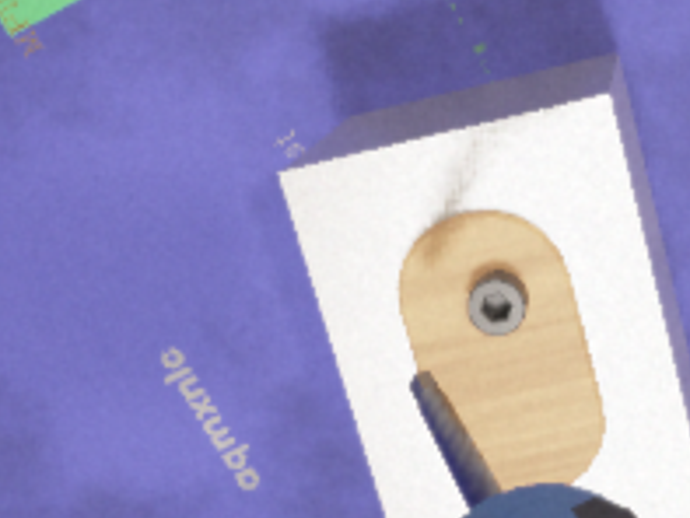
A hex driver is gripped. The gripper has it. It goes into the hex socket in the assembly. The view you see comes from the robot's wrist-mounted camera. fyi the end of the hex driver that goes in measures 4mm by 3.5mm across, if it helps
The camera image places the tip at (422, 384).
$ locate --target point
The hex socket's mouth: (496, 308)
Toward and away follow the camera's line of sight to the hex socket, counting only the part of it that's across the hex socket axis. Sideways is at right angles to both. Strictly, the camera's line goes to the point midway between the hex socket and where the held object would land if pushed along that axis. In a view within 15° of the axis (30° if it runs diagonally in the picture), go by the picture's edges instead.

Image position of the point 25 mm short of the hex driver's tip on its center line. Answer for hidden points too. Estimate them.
(449, 432)
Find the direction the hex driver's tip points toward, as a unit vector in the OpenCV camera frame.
[-0.25, -0.26, 0.93]
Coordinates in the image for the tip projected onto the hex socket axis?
(475, 363)
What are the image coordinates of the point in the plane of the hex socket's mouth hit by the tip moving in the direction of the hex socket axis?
(448, 327)
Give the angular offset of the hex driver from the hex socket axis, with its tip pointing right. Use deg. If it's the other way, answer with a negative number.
-12.1
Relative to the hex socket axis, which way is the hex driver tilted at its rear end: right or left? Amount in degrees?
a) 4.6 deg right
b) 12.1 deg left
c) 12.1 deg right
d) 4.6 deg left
c
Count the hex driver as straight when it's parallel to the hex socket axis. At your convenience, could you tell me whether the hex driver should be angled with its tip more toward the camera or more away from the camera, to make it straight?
Toward
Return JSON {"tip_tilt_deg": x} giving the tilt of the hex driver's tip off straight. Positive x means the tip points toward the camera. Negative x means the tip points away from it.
{"tip_tilt_deg": -10.2}
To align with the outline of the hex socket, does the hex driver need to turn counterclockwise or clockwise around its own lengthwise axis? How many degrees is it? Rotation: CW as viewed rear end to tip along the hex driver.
Unclear from this view: probably between 4.0 deg counterclockwise and 35.0 deg counterclockwise. I'd look again from closer, or from another side.
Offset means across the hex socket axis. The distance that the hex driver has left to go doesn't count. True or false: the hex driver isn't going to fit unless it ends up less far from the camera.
True
